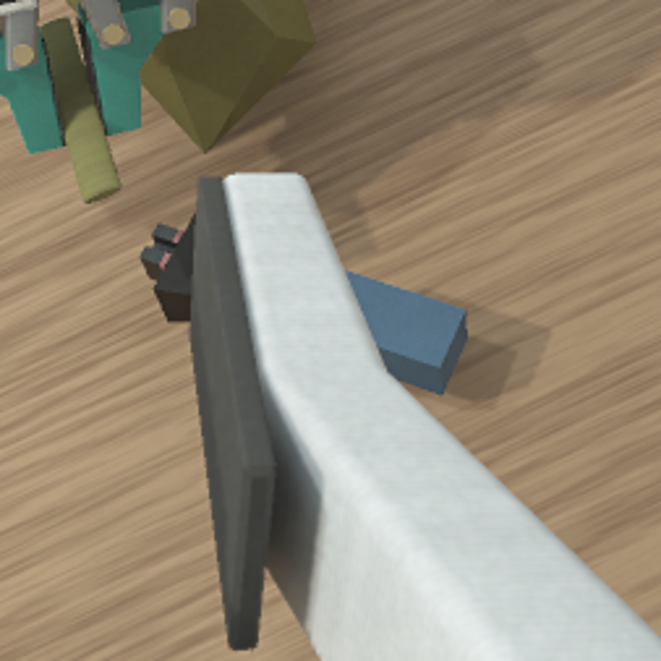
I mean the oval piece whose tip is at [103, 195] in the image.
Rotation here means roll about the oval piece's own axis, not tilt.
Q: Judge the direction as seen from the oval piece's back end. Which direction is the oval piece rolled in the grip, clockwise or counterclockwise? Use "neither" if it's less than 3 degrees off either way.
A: clockwise
